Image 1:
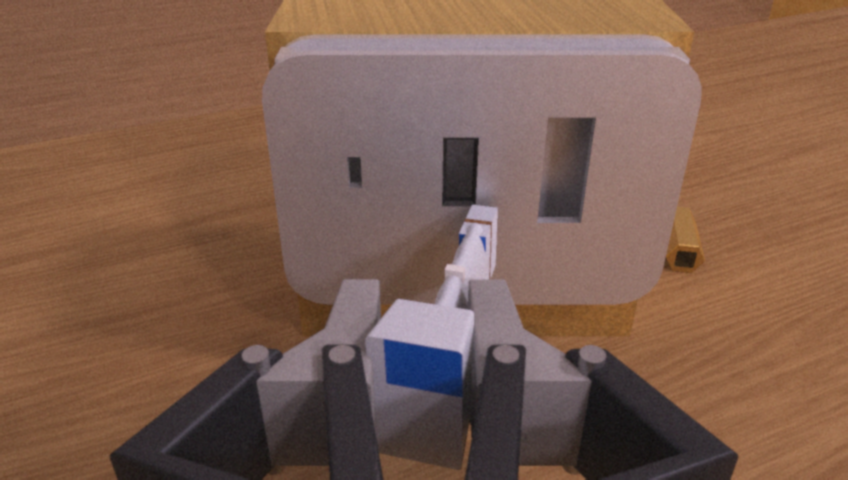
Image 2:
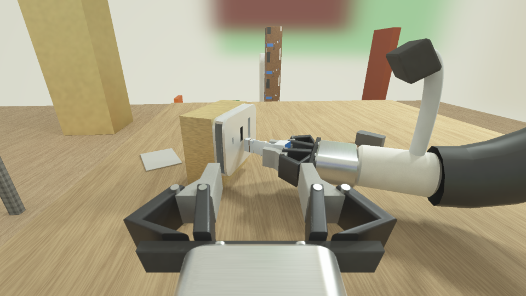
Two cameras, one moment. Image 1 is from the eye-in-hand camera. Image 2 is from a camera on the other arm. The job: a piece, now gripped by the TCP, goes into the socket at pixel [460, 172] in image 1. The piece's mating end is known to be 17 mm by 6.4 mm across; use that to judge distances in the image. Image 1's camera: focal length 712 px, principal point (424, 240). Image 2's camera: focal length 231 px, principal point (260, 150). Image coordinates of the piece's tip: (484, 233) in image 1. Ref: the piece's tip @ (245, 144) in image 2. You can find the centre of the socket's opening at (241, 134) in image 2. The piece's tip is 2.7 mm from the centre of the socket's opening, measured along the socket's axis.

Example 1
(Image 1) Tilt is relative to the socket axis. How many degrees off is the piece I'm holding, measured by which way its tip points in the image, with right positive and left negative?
16°

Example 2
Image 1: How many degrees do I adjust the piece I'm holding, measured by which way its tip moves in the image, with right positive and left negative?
-16°

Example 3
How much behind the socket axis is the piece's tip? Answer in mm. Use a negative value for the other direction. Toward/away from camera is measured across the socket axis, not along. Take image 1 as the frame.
16.9

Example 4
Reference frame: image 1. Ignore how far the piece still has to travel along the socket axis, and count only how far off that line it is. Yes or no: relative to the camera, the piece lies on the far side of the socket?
Yes

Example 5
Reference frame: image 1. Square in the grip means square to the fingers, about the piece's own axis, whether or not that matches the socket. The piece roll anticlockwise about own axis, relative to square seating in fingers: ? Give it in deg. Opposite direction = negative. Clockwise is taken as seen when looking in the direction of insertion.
1

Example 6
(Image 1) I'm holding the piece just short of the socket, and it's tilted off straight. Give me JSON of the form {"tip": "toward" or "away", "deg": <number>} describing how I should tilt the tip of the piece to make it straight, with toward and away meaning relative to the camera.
{"tip": "toward", "deg": 3}

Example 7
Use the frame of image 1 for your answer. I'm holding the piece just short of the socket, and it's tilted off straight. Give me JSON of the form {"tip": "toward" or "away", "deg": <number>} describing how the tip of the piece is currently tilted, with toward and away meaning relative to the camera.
{"tip": "away", "deg": 3}
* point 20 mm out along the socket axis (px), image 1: (463, 215)
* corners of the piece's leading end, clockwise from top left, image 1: (473, 204), (497, 207), (495, 261), (472, 258)
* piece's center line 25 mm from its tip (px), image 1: (462, 290)
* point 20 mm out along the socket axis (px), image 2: (256, 135)
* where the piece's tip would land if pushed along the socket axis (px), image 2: (243, 144)
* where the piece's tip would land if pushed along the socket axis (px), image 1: (484, 228)

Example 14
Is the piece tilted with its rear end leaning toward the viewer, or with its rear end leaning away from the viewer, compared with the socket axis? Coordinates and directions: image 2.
toward

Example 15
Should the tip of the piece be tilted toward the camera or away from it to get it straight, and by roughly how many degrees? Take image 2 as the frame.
Toward the camera, 15°
